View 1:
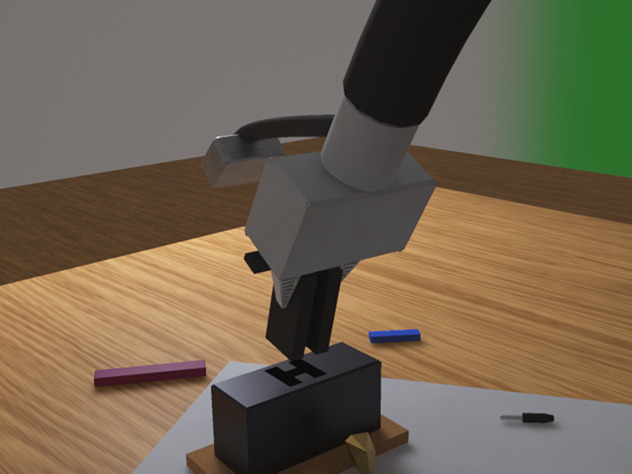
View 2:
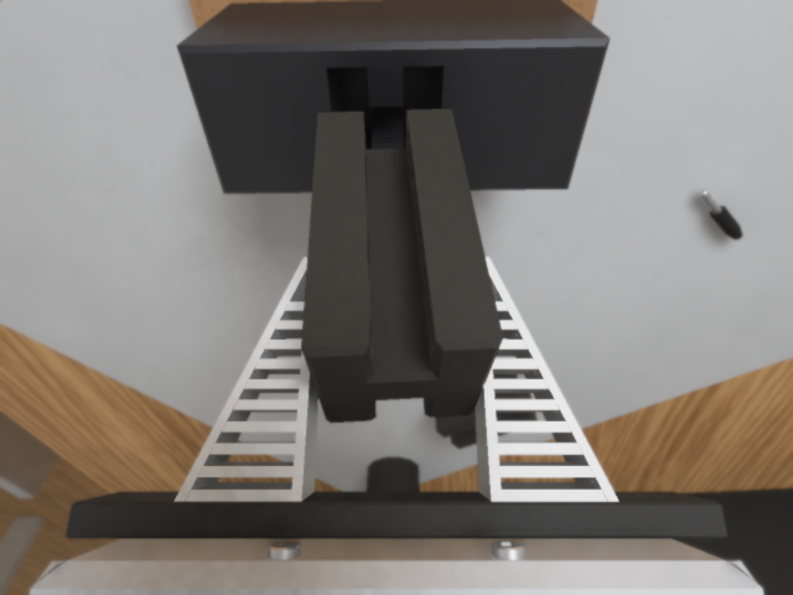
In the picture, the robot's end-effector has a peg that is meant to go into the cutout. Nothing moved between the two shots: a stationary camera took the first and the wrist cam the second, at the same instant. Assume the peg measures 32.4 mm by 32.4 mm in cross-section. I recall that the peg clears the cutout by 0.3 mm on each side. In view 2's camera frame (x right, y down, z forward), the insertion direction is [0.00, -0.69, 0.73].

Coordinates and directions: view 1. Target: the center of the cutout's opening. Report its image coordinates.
(295, 372)
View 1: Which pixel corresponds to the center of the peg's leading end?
(296, 345)
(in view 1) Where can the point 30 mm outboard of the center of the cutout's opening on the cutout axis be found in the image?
(294, 333)
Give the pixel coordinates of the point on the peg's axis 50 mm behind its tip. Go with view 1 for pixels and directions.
(306, 283)
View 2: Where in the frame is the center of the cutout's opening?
(386, 125)
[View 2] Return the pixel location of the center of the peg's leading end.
(385, 162)
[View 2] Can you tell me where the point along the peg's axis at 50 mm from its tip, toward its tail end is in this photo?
(396, 316)
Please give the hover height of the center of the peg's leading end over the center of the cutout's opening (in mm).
21.1 mm
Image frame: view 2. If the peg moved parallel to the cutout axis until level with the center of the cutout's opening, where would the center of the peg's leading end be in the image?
(386, 130)
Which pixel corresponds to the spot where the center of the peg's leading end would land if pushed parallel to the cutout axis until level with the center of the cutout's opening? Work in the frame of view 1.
(296, 372)
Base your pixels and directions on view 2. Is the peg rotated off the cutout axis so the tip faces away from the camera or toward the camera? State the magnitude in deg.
toward, 11.2°
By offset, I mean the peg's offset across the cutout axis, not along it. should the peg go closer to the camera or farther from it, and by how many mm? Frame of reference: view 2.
closer to the camera, 1.6 mm
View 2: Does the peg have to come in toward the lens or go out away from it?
in
